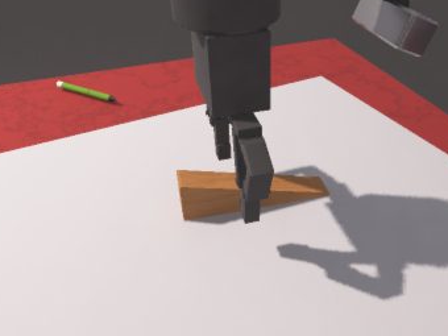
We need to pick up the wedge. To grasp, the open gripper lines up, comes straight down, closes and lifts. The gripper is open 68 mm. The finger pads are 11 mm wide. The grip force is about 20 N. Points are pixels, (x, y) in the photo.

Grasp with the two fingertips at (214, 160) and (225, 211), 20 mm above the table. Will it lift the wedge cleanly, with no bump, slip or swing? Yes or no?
Yes
